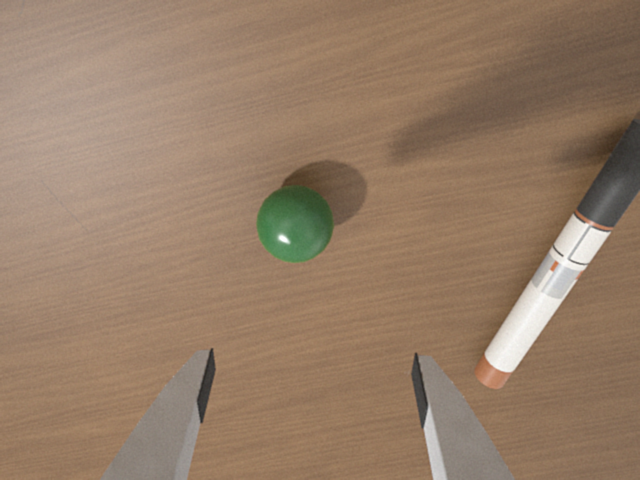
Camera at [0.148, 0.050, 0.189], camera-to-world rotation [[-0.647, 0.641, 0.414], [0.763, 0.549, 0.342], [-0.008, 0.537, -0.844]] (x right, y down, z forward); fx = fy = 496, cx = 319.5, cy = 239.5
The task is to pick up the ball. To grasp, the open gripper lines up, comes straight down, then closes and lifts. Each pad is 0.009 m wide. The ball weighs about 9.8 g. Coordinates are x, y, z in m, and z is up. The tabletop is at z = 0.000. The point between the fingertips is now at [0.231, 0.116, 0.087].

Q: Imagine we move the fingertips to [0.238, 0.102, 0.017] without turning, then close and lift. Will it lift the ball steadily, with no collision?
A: Yes

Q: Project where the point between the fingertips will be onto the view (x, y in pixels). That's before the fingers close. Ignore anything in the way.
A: [278, 224]
